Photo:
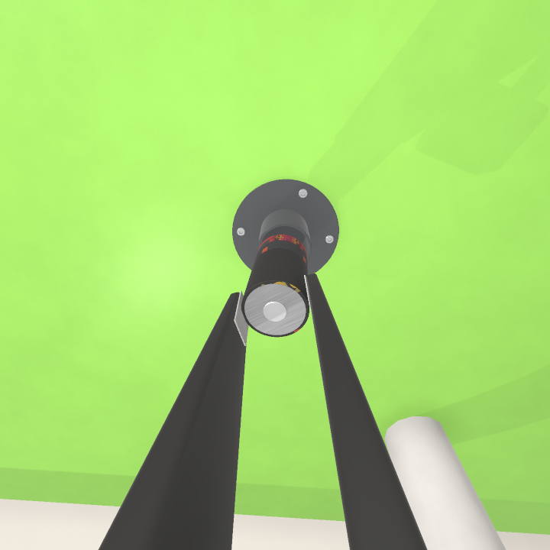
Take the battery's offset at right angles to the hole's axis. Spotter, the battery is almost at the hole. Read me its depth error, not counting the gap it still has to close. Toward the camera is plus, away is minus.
+4.4 mm

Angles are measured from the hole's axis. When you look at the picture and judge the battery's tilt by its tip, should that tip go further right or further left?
The tip should go further left.

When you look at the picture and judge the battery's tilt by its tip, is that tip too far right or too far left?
The tip is too far right.

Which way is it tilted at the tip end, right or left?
right

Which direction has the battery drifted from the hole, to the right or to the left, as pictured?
It has drifted to the left.
